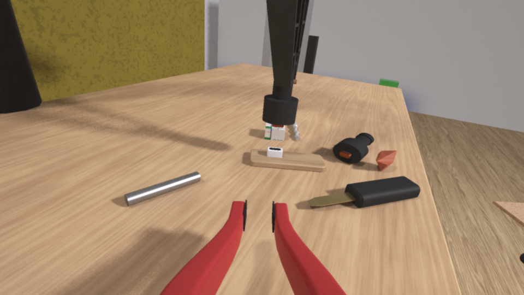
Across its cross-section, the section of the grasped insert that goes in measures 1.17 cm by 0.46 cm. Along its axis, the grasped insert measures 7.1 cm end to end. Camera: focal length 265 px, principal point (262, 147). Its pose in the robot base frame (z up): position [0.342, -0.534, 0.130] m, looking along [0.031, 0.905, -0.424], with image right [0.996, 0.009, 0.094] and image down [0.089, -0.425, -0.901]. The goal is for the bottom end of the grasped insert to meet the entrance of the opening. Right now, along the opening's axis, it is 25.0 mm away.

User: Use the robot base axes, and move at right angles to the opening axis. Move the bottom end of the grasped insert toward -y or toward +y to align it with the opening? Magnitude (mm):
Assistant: Can't tell exactly from this view: probably between 4.0 mm -y and 6.0 mm +y. I'd look again from closer, or from another side.

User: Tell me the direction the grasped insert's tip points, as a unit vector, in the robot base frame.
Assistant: [0.01, 0.08, -1.00]

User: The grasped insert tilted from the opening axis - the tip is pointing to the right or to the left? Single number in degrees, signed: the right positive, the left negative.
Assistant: 0

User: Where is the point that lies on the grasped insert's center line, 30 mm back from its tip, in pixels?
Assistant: (281, 97)

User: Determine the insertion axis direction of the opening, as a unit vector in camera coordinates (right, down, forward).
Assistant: [-0.09, 0.90, 0.42]

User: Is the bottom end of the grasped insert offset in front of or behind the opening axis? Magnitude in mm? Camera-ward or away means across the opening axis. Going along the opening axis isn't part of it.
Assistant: Unclear from this view: probably between 4.0 mm in front and 7.0 mm behind. A closer look or another angle would help.

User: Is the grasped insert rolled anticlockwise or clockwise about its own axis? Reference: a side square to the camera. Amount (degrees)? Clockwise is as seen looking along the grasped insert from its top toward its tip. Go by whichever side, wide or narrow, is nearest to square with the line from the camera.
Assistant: Unclear from this view: probably between 29° clockwise and 10° anticlockwise. I'd look again from closer, or from another side.

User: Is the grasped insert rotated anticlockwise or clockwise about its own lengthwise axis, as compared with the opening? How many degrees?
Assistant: Unclear from this view: somewhere between 5° clockwise and 35° anticlockwise. A closer look or another angle would help.

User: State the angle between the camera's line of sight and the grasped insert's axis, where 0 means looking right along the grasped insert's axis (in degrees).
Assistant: 65°

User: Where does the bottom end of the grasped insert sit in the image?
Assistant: (277, 126)

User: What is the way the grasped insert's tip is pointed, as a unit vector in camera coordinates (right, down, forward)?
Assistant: [-0.09, 0.87, 0.49]

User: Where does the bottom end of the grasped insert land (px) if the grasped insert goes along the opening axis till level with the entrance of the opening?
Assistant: (275, 149)

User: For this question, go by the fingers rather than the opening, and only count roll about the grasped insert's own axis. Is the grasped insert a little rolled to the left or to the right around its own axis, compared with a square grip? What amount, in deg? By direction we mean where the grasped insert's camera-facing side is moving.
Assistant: Can't tell exactly from this view: probably between 7° right and 47° right. I'd look again from closer, or from another side.

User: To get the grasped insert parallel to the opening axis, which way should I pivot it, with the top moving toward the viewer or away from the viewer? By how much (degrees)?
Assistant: away, 4°

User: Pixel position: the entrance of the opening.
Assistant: (275, 149)
